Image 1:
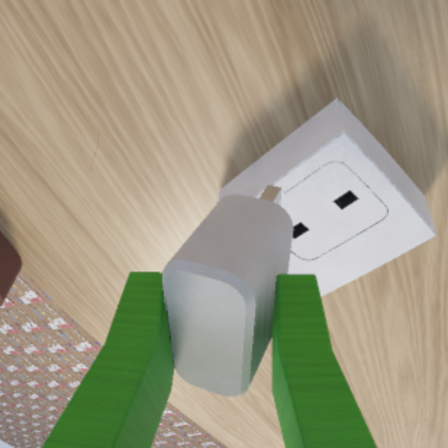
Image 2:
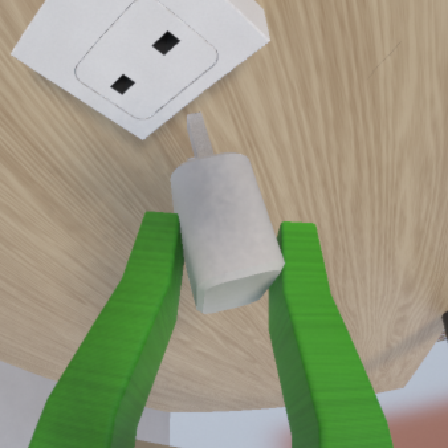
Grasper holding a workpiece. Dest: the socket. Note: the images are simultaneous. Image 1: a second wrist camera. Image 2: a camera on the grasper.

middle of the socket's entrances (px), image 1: (321, 215)
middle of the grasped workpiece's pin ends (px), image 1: (272, 227)
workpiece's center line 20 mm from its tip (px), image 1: (249, 268)
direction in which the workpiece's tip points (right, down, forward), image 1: [0.39, -0.51, 0.76]
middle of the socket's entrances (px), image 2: (143, 64)
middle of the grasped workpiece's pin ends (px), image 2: (193, 141)
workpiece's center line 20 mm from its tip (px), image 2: (209, 201)
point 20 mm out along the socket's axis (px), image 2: (133, 105)
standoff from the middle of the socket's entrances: 21.0 mm
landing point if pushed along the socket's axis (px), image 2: (196, 97)
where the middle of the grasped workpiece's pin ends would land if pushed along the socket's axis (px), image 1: (274, 183)

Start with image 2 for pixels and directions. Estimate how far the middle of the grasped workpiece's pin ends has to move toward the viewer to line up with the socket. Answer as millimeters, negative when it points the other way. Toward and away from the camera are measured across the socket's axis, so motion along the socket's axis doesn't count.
+10.3

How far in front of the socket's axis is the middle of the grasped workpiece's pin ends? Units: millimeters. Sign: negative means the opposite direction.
-10.3

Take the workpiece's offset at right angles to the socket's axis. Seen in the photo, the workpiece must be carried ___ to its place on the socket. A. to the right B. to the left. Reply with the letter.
B

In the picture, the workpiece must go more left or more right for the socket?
More left

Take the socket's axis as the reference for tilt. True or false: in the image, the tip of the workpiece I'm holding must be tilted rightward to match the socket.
True

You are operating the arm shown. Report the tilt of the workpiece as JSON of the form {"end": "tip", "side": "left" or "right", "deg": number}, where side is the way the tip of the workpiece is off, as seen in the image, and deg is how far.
{"end": "tip", "side": "left", "deg": 16}

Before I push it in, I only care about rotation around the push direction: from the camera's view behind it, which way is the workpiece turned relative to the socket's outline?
Counterclockwise

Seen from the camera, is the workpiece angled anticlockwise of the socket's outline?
Yes

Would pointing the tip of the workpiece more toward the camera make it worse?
Yes

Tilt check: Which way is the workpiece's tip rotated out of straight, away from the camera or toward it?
The tip is rotated 8° toward the camera.
